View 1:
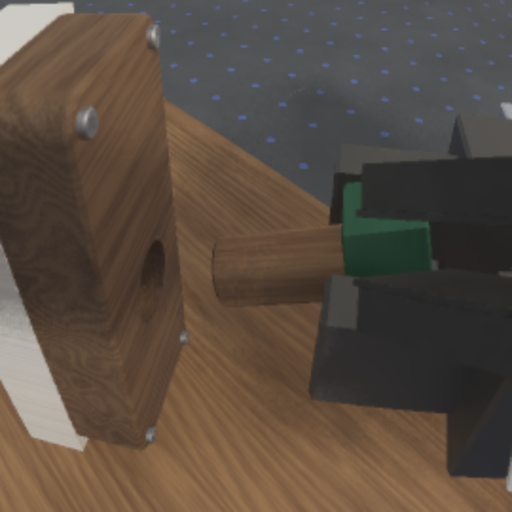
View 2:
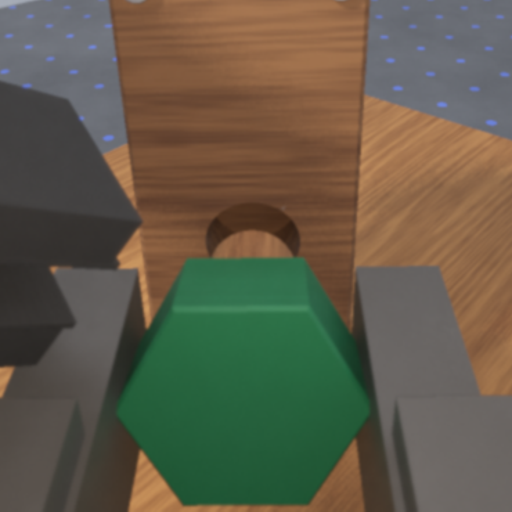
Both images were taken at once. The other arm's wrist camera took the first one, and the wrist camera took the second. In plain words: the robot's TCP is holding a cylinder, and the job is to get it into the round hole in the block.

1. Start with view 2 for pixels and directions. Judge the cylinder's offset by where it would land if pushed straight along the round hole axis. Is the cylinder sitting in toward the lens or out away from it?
in
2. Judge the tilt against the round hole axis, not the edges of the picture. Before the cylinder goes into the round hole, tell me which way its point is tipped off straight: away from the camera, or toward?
Away
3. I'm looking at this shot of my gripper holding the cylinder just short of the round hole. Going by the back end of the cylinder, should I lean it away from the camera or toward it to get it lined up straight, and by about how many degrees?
Away from the camera, 15°
